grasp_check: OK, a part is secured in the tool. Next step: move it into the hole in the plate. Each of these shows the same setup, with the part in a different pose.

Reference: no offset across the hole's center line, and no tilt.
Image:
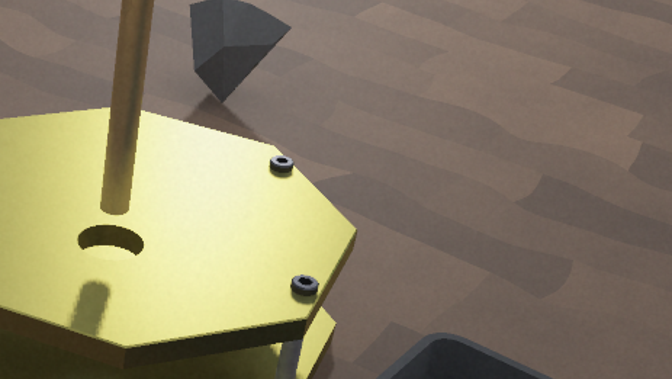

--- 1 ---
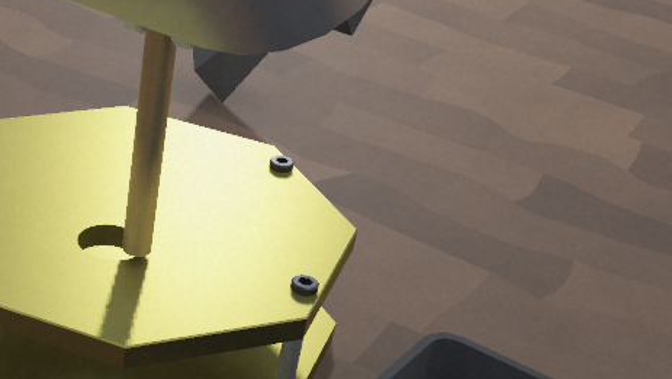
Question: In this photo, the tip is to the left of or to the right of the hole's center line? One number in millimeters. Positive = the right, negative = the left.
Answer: +6.6
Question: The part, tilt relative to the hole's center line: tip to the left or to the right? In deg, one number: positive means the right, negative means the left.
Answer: +1
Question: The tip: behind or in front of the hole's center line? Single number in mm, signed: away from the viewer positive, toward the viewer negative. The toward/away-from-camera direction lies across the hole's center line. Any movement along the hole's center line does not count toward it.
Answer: -3.8
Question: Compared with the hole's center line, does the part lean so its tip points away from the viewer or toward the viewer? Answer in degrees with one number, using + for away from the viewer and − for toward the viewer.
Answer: +4

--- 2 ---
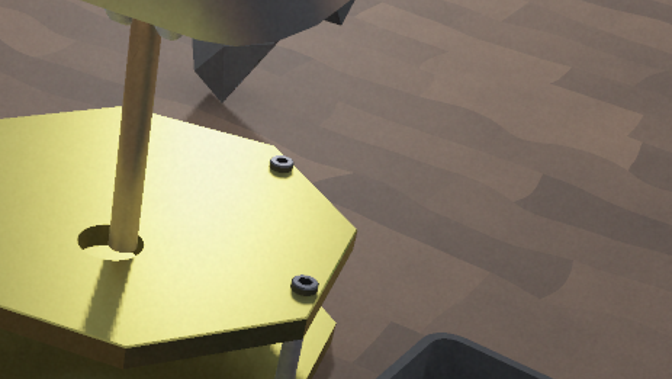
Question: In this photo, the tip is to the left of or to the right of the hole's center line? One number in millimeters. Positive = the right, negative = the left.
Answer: +3.1
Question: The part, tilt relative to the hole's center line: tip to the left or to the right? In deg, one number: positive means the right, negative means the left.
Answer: 0
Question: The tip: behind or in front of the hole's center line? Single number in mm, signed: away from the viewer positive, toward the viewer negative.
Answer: -1.1
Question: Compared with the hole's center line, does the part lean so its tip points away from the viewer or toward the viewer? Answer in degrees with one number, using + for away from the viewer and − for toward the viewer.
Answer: 0

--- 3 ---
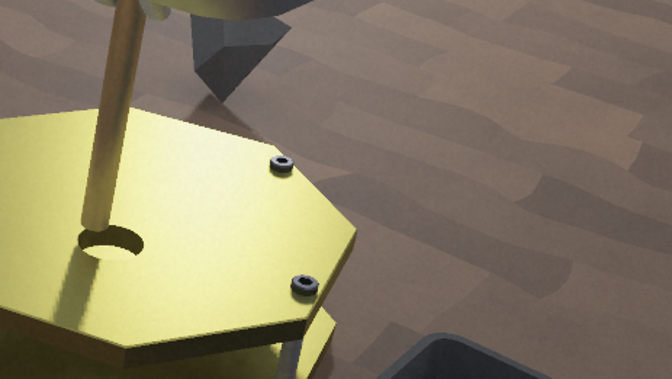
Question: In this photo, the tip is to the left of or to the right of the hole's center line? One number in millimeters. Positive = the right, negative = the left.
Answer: -4.5
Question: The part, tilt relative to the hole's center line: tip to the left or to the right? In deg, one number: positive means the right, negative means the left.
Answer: -3
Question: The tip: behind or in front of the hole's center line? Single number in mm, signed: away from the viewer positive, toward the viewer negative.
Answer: +2.4
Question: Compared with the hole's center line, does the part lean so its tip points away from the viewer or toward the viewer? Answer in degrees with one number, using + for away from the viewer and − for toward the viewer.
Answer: +1

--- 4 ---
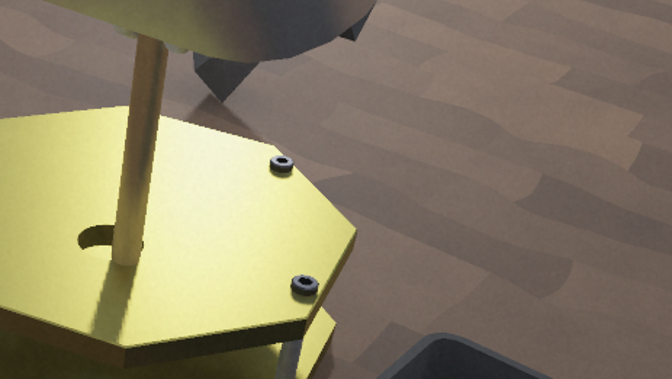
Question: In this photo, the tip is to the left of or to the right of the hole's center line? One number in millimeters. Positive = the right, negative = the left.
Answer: +4.1
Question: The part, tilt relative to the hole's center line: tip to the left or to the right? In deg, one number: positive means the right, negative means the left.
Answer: 0
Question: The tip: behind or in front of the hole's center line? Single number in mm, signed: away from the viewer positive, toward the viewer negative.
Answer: -6.8
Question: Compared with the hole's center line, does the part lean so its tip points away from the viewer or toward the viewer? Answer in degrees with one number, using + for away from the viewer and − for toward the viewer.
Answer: +1

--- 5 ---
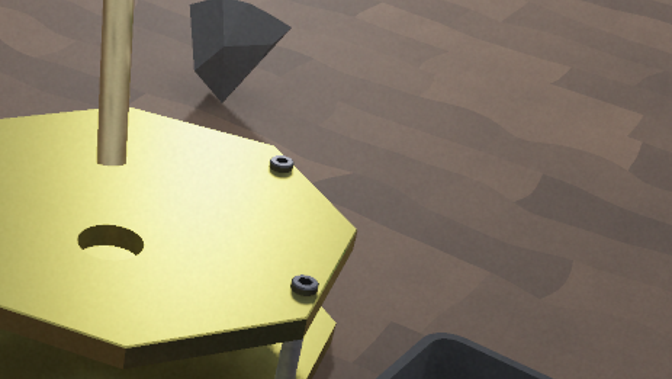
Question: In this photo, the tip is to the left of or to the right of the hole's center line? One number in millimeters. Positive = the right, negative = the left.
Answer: -2.0
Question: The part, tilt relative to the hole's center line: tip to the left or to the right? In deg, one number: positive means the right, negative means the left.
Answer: +4
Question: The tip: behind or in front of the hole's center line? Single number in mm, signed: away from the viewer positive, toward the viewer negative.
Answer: -0.5
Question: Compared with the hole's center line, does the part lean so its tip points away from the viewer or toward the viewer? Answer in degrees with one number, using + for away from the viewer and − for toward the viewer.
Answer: -16

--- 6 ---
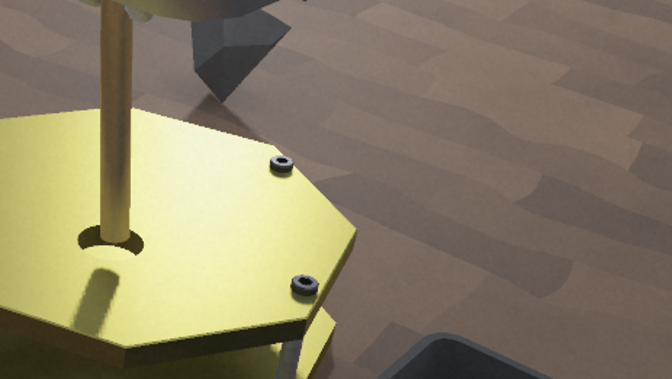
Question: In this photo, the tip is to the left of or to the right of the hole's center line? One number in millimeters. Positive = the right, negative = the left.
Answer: +0.9
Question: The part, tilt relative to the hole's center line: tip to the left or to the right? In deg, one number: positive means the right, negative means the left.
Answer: +5
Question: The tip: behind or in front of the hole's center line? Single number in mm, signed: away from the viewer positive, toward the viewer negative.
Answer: -5.0
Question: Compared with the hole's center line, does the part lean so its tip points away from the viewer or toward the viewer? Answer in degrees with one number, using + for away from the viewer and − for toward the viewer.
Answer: -1

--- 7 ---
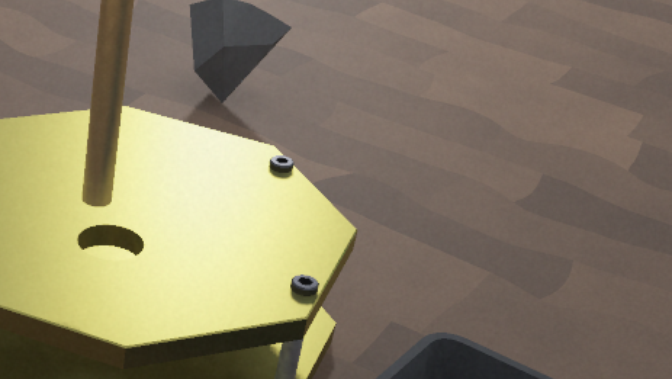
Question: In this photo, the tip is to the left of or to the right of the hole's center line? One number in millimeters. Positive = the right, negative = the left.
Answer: -4.5
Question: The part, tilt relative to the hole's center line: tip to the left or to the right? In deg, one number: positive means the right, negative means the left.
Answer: 0
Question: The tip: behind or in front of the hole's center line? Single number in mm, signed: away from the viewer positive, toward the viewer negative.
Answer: -7.0
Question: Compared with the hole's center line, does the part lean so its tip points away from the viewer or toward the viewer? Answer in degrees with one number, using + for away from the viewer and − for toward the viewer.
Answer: 0
